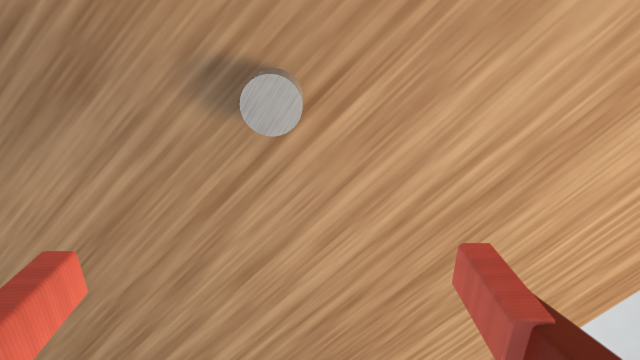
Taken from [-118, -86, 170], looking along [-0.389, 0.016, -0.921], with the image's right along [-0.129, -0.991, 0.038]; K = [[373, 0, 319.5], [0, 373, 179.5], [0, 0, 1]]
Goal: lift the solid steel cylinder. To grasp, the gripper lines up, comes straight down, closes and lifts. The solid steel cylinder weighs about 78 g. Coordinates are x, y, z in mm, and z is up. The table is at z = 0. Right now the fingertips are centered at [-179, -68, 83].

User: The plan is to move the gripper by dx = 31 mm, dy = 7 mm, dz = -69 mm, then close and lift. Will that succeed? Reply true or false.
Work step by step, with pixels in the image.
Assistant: Open fingertips: [129, 110] and [377, 108]
Their height above the table: 14 mm
Way in: clear.
The fingers overlap it by 6 mm from their tips.
Width at the pads: 24 mm
Once gripped, the pads press on it head-on.
Weight: about 78 g
Center of mass: [273, 101], 2 mm horizontally from the middle of where it's gripped
The pads can hold that.
Answer: true

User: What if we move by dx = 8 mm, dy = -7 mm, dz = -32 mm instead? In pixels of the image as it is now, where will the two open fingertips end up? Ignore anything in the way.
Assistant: [144, 193] and [439, 188]

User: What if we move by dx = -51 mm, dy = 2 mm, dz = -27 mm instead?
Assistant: [163, 336] and [422, 329]
